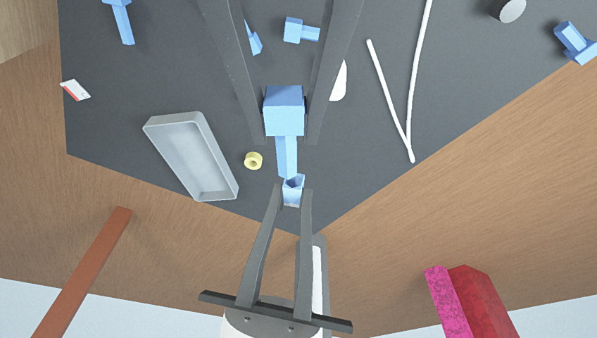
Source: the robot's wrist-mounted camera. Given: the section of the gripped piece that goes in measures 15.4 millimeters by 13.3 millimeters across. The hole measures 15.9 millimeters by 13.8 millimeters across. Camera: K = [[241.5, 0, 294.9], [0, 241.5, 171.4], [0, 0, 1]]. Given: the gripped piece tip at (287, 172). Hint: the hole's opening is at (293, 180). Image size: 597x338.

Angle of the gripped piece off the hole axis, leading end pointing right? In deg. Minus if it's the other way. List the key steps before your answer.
Leading end at (287, 172)
50 mm back along its center line: (285, 118)
If it were straight, that would be at (285, 117)
The difference has a component of 0.8 px left
At about 1.7 px/mm, that's 0.8 / 1.7 = 0.5 mm
Its tail end leans asin(0.5 / 50) = 1° that way, so its leading end points right
Answer: 1

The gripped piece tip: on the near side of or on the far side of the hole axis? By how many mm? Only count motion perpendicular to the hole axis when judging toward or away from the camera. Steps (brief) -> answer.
Leading end at (287, 172), hole at (293, 180)
Gap along the axis ≈ 23.7 mm
Pushed straight in, it lands at (288, 190)
Its miss has a component of 9.7 px to the near side
Scale that way ≈ 0.96 px/mm
Offset = 9.7 / 0.96 = 10.1 mm
Answer: near side, 10.1 mm

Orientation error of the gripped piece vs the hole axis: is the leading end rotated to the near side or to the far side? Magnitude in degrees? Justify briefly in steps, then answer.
If it were straight, the gripped piece would be seen about 40° from end-on
It's seen about 39° from end-on
Its tail end leans 40 - 39 = 1° to the near side, so its leading end points to the far side
Answer: far side, 1°

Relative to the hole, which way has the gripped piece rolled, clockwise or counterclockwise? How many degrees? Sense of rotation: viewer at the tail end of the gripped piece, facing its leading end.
counterclockwise, 11°

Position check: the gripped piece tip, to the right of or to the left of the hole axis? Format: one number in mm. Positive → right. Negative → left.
-4.5

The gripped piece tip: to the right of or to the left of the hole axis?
left
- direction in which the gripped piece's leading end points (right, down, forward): [0.01, 0.64, 0.77]
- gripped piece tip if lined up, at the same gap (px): (293, 162)
